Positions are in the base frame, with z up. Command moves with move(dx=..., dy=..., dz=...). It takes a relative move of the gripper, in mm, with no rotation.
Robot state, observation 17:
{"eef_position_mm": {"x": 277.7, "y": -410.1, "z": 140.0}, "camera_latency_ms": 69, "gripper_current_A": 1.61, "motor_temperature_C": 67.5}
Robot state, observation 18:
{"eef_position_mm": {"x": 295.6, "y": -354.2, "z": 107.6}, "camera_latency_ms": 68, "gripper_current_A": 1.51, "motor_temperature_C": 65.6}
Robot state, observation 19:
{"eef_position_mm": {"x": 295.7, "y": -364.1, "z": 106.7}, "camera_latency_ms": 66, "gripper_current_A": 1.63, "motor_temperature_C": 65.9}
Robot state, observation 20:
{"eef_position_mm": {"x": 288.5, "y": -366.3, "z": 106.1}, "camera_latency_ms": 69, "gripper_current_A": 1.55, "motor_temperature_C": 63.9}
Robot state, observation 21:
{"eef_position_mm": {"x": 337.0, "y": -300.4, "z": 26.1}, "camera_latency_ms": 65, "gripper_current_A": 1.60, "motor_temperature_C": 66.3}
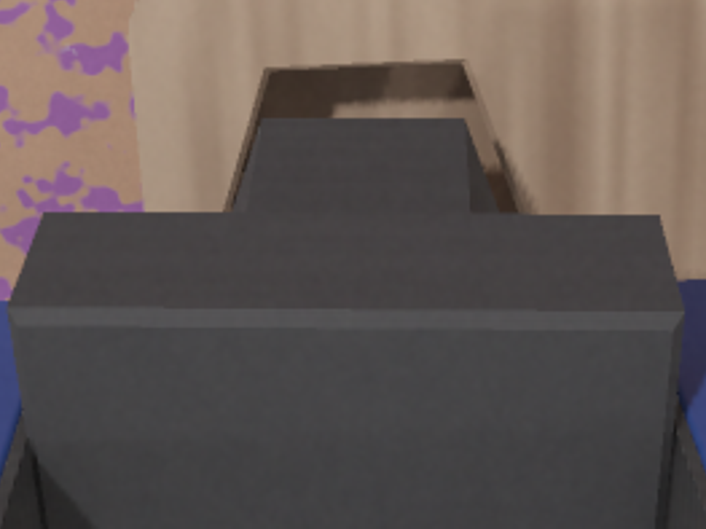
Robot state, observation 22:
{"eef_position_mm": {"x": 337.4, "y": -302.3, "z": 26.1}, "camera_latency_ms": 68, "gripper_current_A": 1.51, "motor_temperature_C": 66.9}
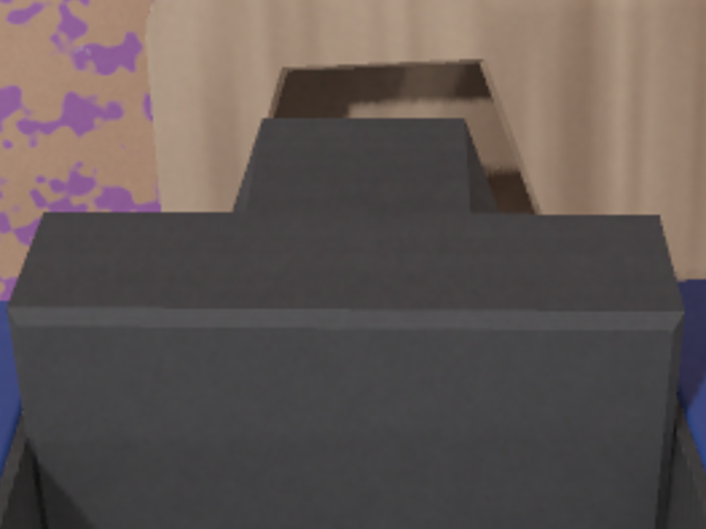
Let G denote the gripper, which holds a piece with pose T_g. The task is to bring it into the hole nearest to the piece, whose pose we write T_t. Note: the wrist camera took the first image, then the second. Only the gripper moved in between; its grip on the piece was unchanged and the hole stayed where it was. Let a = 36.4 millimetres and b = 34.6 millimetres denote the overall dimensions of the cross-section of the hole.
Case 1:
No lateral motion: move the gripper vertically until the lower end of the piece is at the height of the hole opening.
move(dx=0.0, dy=0.0, dz=-8.3)
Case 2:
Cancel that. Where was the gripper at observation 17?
{"x": 277.7, "y": -410.1, "z": 140.0}
